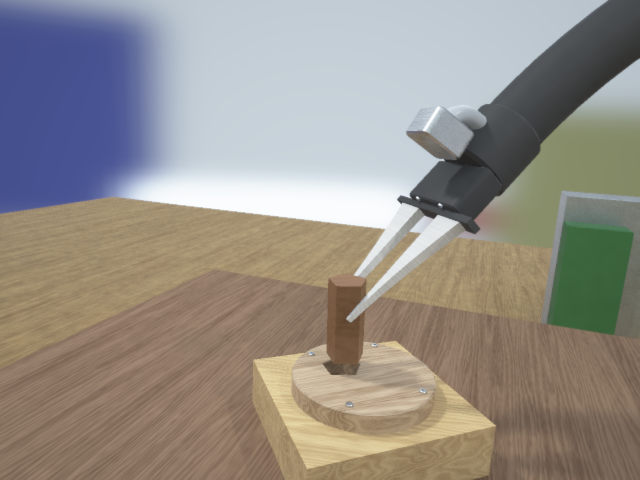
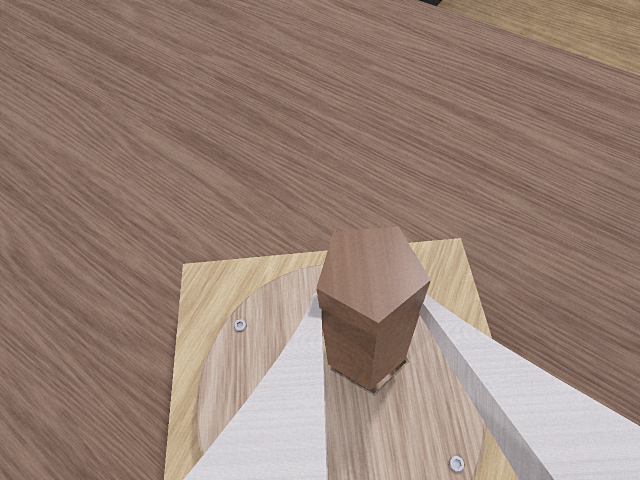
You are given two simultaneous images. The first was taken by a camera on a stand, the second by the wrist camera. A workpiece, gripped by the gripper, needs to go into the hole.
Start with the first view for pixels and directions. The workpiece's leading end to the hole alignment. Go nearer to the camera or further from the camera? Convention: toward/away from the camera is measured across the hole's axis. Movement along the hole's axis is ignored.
Further
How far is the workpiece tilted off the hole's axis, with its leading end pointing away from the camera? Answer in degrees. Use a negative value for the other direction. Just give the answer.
3
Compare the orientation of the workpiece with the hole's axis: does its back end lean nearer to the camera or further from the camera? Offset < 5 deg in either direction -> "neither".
neither
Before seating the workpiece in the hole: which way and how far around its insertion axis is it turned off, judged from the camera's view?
clockwise 2°
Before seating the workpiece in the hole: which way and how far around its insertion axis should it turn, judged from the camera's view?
counterclockwise 2°
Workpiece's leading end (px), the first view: [345, 355]
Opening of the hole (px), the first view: [341, 366]
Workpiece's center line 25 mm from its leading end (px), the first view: [346, 327]
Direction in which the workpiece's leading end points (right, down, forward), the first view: [-0.02, 0.97, 0.26]
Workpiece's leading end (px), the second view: [365, 349]
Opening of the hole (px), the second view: [367, 353]
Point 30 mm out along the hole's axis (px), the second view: [373, 328]
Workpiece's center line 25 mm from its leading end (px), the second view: [366, 325]
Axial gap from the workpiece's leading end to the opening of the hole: 10 mm
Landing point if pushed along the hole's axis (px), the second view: [363, 356]
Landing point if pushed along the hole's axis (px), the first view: [344, 367]
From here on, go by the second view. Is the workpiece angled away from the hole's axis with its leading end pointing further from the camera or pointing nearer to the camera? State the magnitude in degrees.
2 deg nearer
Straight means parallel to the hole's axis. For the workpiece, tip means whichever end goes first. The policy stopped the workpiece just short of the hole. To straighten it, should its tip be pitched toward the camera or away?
Its tip should be pitched away from the camera.
